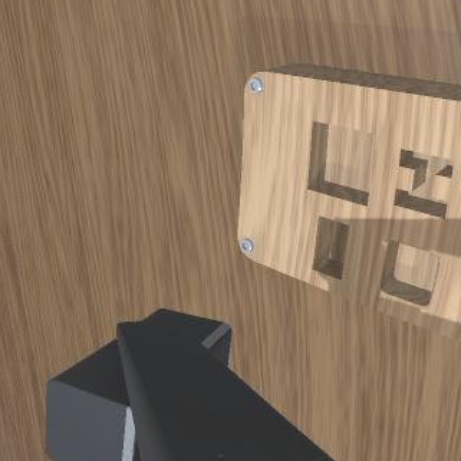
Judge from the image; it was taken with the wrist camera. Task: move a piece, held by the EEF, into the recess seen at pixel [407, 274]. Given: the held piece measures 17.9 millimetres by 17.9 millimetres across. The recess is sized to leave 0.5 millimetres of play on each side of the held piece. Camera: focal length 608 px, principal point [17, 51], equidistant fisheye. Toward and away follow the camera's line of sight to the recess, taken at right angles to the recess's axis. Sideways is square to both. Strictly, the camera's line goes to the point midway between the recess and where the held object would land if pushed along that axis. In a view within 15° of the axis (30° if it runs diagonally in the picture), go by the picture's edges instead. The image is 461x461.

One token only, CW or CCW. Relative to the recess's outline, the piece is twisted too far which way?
CCW
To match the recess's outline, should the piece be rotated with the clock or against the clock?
with
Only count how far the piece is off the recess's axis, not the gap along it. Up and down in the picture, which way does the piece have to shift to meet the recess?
Down
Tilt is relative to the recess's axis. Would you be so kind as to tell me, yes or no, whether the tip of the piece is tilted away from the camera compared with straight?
Yes
